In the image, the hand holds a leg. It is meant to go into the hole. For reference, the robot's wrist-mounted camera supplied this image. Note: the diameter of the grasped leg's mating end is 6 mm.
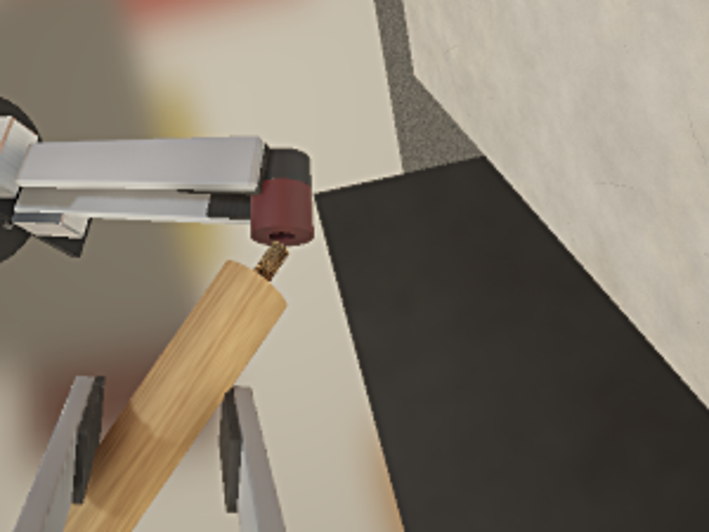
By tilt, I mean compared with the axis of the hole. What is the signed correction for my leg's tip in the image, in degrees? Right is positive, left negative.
-33°

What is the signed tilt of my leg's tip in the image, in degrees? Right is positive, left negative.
33°

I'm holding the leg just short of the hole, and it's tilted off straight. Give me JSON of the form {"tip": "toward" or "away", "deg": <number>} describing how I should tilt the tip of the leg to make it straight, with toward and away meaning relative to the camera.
{"tip": "toward", "deg": 6}

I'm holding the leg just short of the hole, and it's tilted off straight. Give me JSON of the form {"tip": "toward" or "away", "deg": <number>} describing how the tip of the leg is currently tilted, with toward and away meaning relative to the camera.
{"tip": "away", "deg": 6}
